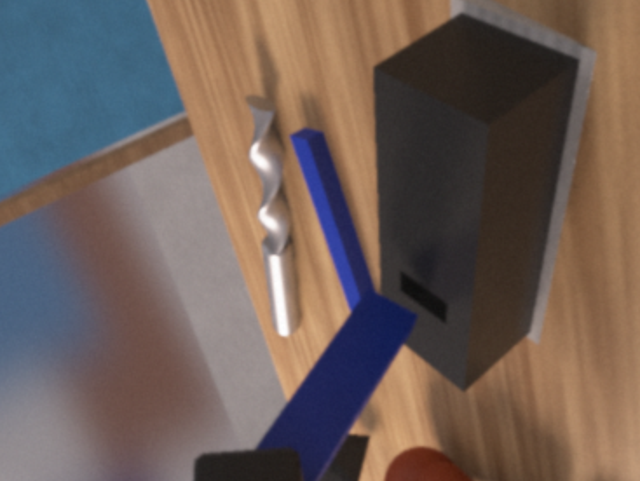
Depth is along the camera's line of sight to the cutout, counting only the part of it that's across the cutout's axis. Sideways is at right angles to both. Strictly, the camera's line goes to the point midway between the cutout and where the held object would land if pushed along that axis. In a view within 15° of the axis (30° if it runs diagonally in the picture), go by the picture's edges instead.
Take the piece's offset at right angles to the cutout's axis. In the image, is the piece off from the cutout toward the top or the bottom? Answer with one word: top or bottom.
top
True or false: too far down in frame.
False
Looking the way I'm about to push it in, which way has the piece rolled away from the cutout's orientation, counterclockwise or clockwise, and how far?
Clockwise, 11°.
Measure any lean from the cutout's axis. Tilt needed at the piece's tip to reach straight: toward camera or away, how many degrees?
Toward, 12°
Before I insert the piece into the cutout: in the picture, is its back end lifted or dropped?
Dropped
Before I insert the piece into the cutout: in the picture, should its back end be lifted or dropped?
Lifted
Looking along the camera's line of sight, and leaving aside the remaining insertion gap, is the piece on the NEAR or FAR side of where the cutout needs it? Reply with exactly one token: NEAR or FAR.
FAR
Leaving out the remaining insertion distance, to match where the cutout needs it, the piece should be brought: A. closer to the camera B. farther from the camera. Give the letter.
A
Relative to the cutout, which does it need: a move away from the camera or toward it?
toward
